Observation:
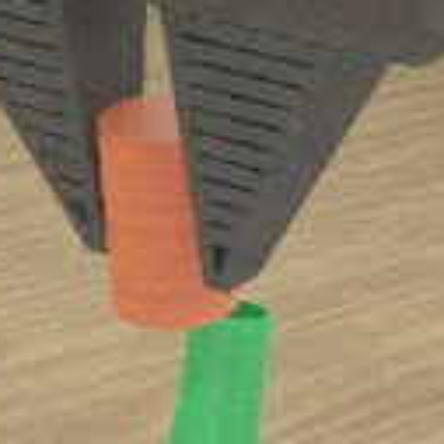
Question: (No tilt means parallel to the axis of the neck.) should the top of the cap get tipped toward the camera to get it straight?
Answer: no
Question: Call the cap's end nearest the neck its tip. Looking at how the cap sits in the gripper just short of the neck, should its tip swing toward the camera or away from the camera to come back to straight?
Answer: Its tip should swing 10° toward the camera.
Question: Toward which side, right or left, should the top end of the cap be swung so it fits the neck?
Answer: right
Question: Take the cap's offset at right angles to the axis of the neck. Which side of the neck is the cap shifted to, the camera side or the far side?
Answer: The camera side, 14.5 mm.
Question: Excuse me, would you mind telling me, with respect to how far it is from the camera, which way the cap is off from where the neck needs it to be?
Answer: Too near the camera
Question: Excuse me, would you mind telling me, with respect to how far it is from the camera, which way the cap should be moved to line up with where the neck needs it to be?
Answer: Farther from the camera
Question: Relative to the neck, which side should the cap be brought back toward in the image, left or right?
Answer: Right
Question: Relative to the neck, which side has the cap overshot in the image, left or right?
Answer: Left
